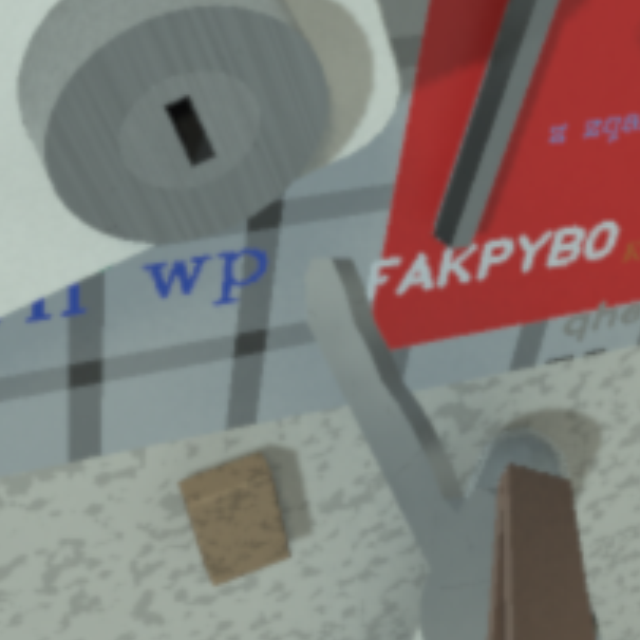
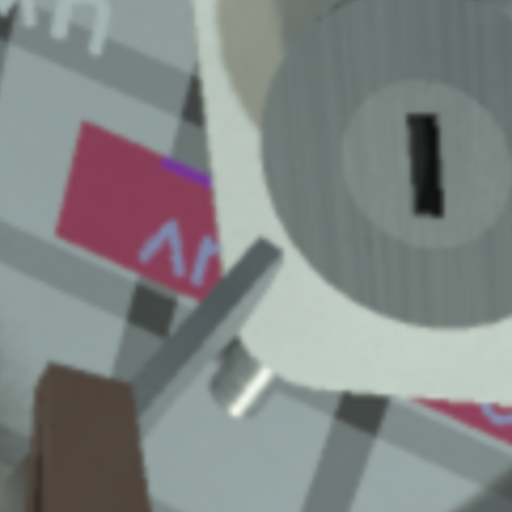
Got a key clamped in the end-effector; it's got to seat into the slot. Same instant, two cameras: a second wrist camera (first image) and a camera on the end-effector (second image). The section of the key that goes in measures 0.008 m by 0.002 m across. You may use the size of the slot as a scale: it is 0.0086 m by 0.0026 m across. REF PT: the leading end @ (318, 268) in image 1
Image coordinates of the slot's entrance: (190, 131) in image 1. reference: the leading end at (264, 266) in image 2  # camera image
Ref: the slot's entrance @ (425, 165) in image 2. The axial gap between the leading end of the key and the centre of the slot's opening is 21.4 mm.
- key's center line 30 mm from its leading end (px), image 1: (444, 513)
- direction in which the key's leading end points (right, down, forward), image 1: [-0.41, -0.78, 0.47]
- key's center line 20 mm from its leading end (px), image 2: (153, 395)
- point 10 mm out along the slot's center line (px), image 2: (380, 213)
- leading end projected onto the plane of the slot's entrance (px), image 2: (370, 160)
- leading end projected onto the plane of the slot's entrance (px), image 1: (234, 113)
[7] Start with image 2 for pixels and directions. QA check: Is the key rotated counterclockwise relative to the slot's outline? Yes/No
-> No
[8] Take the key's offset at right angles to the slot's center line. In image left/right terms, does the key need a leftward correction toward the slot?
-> No
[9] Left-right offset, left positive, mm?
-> 4.6 mm
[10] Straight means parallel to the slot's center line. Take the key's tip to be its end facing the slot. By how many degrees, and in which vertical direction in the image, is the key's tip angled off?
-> 2° up
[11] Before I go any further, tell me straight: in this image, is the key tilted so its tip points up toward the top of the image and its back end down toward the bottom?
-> Yes
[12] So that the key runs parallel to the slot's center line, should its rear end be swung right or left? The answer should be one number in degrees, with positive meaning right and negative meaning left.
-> -1
